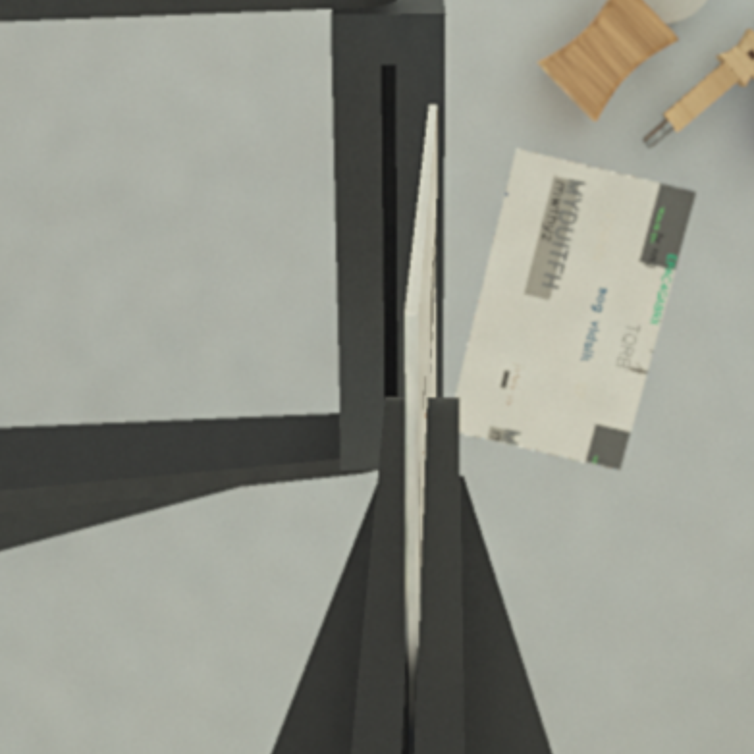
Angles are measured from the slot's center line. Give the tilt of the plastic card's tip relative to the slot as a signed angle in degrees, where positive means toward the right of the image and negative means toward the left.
+2°
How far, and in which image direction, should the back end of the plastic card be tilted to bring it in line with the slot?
2° to the right
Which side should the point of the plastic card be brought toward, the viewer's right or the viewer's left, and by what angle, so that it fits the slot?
The viewer's left, 2°
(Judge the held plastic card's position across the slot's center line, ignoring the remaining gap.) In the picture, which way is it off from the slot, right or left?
right
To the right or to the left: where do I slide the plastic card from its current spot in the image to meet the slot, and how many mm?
To the left, 5.8 mm
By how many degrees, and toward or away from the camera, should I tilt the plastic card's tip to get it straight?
2 degrees, toward the camera.
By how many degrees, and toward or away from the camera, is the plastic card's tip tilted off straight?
2 degrees, away from the camera.
